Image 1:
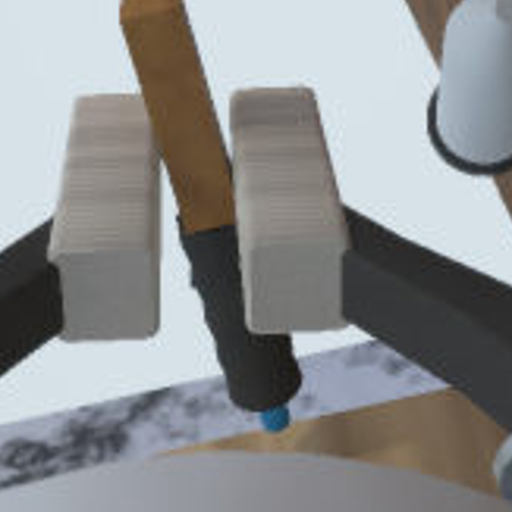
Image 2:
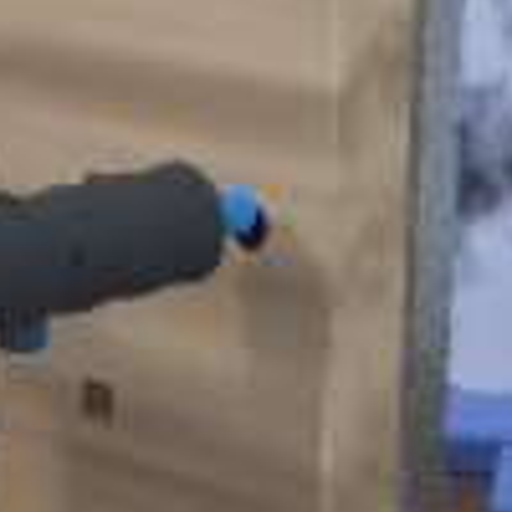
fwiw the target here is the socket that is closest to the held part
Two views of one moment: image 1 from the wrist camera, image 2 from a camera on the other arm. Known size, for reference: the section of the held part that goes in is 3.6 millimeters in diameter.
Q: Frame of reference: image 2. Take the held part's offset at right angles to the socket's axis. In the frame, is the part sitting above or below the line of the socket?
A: Above
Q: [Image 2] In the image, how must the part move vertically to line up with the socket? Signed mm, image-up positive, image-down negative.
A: -1.5 mm
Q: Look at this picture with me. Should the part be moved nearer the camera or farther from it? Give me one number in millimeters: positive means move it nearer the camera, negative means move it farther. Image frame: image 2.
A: -4.0 mm
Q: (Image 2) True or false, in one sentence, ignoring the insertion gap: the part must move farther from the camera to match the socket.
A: True, it must move farther from the camera.
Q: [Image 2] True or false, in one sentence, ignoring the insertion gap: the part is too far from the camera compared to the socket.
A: False, it is not too far from the camera.
